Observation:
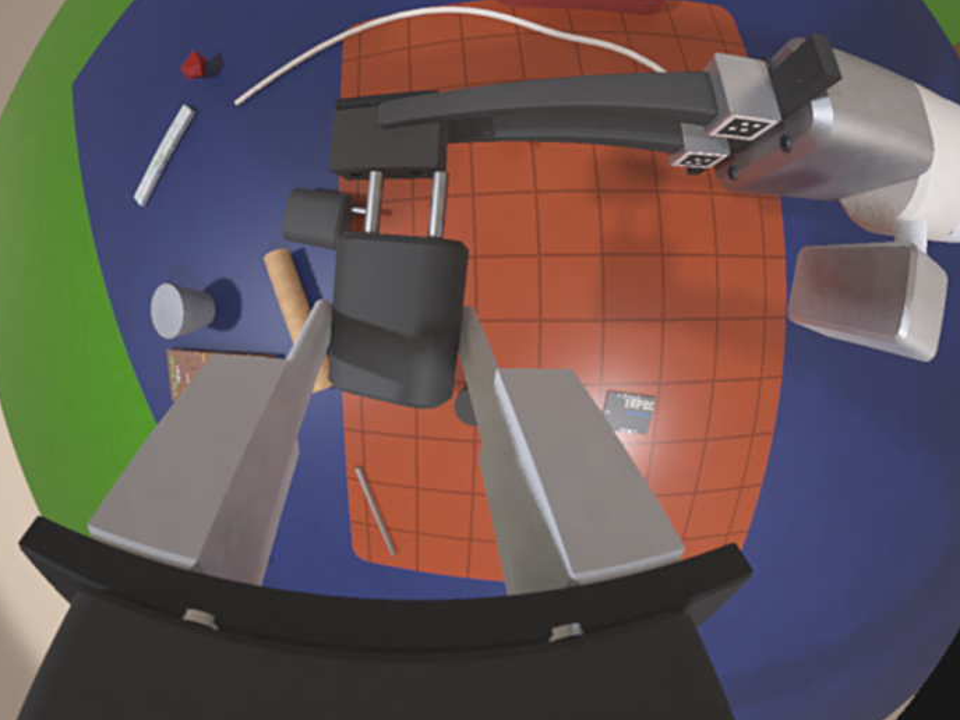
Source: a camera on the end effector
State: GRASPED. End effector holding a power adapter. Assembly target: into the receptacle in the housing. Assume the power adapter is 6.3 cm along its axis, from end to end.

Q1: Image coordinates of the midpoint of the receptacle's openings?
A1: [387, 174]

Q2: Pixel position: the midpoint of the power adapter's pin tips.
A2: [408, 171]

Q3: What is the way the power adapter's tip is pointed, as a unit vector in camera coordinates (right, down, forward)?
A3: [0.09, -0.99, -0.12]

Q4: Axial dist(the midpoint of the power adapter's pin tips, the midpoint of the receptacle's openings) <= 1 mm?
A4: yes

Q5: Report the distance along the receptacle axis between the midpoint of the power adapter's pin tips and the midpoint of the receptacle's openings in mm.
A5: 0.7 mm

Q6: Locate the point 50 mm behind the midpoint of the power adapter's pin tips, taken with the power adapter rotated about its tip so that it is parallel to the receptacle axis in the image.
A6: [397, 351]

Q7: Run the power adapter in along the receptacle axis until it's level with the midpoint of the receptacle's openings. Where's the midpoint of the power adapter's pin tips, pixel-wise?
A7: [408, 169]

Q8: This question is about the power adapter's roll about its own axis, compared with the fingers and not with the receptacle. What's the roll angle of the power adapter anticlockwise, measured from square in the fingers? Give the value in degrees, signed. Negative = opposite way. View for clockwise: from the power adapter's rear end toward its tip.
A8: 22

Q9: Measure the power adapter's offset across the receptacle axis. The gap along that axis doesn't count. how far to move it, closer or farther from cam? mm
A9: farther, 7.0 mm

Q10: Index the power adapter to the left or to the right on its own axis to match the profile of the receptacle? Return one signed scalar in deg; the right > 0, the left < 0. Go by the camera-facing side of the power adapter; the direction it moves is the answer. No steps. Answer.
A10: 4

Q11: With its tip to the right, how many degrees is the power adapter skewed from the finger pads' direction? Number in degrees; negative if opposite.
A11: 3

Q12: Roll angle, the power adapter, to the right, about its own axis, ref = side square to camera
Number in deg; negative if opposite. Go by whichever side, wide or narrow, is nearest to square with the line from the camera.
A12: -22

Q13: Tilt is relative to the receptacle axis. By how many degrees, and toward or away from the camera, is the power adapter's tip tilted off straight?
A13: 3 degrees, toward the camera.

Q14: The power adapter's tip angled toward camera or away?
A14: toward

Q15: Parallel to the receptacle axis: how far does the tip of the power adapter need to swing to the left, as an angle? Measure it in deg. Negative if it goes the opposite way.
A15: 2

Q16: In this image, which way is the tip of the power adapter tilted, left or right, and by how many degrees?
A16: Right, 2 degrees

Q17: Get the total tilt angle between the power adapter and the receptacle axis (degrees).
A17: 3 deg
